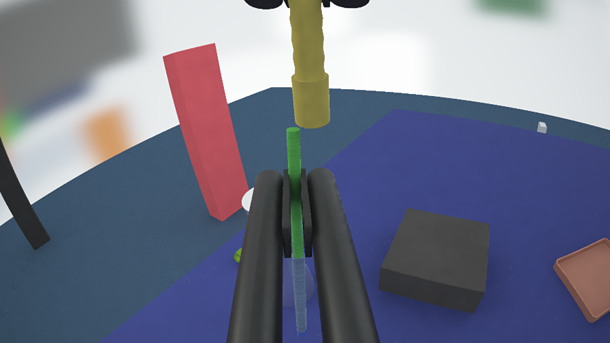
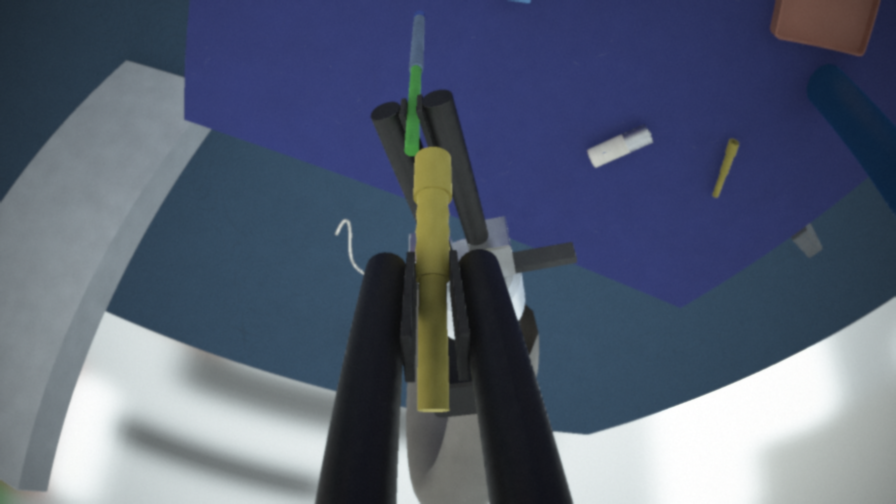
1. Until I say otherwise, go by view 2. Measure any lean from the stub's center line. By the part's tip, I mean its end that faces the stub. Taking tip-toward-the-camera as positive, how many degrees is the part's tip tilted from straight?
10 degrees
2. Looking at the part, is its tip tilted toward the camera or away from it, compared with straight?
toward
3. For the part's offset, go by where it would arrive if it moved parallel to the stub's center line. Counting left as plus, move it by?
8 mm
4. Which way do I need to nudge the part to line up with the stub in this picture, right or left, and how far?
Left, 8 mm
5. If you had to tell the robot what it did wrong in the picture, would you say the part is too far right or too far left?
I'd say it's too far right.
